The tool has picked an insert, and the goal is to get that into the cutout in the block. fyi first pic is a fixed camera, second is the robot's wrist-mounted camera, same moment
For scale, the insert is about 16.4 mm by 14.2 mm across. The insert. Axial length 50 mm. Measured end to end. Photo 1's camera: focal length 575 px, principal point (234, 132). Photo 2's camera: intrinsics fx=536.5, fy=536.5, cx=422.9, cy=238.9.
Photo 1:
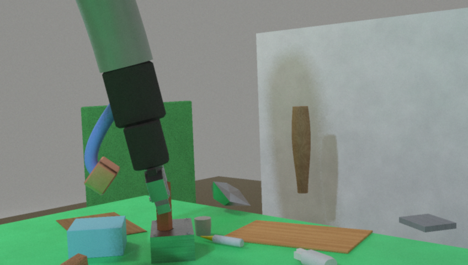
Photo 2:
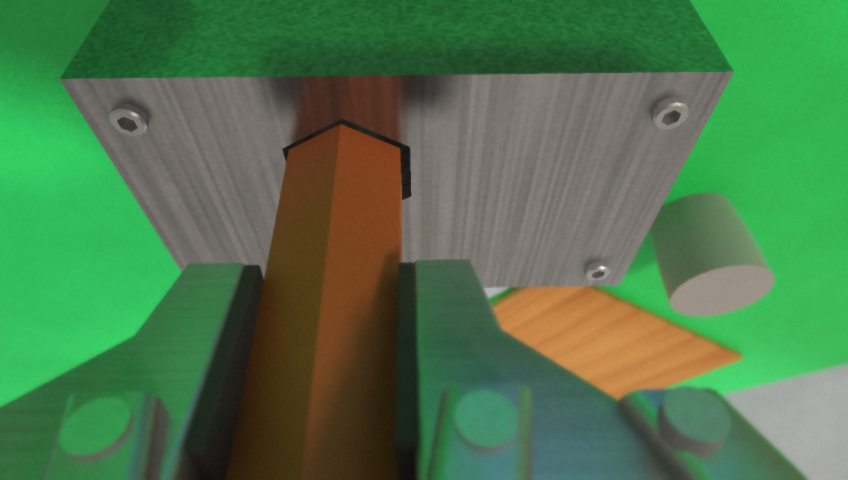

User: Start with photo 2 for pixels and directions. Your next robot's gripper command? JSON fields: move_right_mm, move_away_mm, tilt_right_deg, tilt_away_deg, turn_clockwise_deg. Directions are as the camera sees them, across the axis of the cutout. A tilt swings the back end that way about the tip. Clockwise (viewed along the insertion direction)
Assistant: {"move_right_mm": 0.3, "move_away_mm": 0.5, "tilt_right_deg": 0, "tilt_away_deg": 0, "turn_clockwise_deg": 0}
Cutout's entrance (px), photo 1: (165, 229)
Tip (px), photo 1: (164, 229)
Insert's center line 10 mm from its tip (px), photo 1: (164, 219)
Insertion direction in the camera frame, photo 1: [0.04, 1.00, 0.08]
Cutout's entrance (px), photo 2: (350, 173)
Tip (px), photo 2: (348, 171)
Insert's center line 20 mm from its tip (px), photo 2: (336, 300)
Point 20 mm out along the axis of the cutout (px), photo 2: (339, 302)
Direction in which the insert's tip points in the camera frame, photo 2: [-0.02, -0.79, 0.61]
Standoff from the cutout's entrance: 0.2 mm
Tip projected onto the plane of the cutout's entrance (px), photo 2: (348, 171)
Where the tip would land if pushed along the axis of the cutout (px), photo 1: (164, 229)
